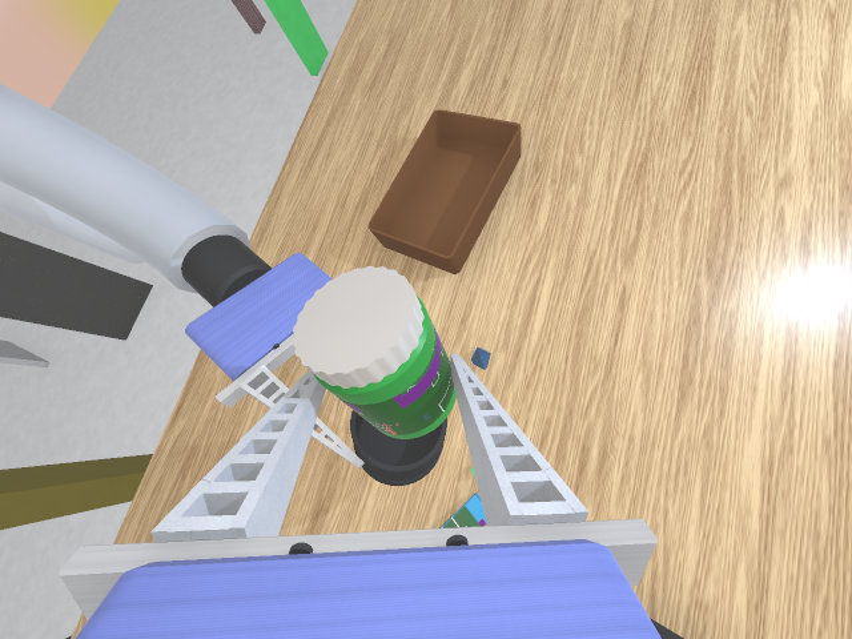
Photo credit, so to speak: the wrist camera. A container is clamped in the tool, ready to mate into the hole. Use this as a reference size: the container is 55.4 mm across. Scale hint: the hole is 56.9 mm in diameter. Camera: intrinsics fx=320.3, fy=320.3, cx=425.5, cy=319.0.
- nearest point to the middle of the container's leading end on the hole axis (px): (399, 399)
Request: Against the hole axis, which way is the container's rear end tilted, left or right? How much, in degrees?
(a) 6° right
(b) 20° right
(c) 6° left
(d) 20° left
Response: d
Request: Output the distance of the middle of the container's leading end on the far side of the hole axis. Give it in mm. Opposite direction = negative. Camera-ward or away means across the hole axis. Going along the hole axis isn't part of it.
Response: 5.2
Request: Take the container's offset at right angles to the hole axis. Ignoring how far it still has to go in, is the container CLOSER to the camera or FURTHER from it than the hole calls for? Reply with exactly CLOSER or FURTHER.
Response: FURTHER
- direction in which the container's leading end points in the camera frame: [0.27, 0.57, 0.77]
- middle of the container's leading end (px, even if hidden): (411, 391)
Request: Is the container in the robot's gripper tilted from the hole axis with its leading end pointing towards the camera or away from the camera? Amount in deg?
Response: 0°
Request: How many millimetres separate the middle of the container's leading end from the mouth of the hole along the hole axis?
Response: Hard to tell from this far: about 29 to 52 mm. A closer look would settle it.
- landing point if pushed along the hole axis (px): (409, 411)
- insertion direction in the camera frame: [-0.07, 0.59, 0.80]
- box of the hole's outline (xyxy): [355, 379, 442, 465]
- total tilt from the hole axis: 20°
